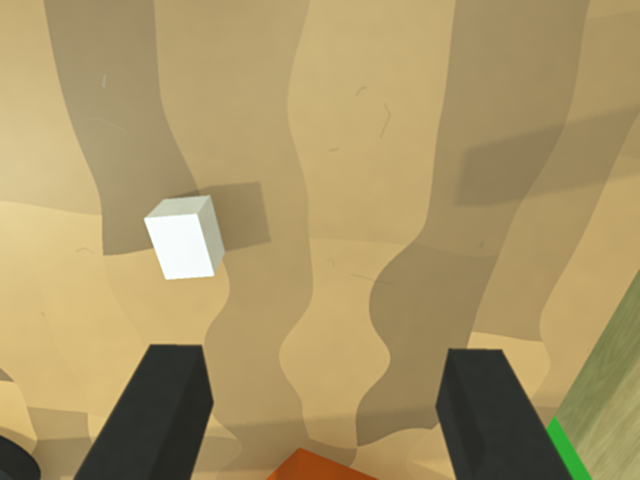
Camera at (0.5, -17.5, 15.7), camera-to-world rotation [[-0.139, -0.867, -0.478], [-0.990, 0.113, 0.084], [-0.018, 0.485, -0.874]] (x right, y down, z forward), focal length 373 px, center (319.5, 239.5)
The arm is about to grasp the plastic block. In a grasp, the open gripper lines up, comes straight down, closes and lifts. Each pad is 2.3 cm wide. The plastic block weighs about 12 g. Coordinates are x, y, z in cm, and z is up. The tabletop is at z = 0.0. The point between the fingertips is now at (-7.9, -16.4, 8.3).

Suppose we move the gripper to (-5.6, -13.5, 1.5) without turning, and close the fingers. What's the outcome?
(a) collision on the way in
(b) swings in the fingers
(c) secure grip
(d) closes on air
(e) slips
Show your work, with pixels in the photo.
Open fingertips: (174, 212) and (329, 214)
Their height above the table: 1.5 cm
Way in: a finger hits the plastic block at (173, 240).
Answer: a

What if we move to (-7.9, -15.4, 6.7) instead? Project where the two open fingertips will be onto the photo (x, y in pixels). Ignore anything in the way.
(193, 335) and (396, 338)
